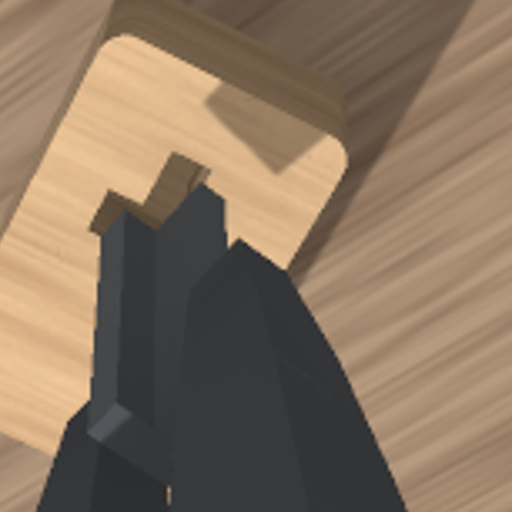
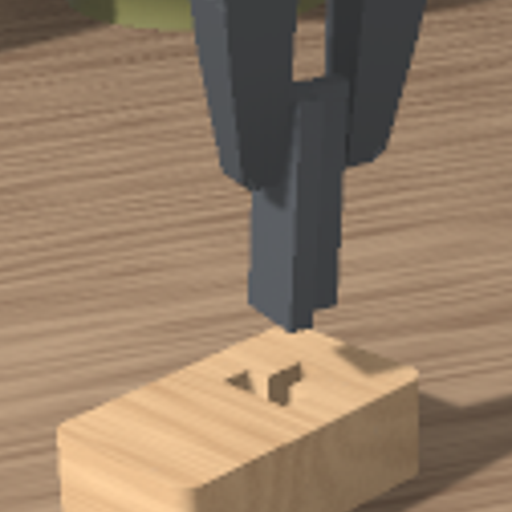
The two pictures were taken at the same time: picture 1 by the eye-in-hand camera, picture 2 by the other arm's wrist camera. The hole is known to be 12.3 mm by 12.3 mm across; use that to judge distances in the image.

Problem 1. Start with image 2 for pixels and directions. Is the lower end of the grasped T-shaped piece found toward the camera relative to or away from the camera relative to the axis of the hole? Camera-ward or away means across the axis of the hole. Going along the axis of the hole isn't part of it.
Away
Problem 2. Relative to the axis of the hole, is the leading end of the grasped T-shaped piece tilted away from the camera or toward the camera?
Away
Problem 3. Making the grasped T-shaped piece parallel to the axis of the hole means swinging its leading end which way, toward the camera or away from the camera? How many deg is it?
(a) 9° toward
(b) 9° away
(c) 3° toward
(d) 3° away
c
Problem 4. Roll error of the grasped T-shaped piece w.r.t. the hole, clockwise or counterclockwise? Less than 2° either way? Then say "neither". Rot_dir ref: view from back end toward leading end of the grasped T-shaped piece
Clockwise
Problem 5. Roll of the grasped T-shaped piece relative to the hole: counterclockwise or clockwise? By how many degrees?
Clockwise, 12°
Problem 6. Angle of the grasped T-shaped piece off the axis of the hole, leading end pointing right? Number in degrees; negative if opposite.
-3
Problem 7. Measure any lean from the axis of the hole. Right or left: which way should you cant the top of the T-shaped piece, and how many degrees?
Left, 3 degrees
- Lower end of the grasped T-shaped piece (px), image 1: (178, 228)
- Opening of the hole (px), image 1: (165, 208)
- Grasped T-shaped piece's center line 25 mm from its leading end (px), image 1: (178, 364)
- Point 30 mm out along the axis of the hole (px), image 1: (140, 353)
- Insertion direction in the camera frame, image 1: [0.07, -0.49, 0.87]
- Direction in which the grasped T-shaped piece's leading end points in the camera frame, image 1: [0.00, -0.52, 0.85]
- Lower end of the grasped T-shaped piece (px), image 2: (300, 310)
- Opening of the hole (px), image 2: (282, 379)
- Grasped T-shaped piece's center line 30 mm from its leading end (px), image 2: (309, 114)
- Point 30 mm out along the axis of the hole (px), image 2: (278, 184)
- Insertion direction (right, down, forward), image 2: [0.04, 0.90, 0.43]
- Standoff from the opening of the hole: 10 mm
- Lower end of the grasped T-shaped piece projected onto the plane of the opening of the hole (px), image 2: (301, 373)
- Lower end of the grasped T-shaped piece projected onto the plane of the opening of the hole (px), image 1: (184, 185)
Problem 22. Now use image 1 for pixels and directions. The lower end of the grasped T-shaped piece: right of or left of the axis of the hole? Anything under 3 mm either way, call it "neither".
neither
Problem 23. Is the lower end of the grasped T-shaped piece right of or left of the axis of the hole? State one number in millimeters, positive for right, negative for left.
+2
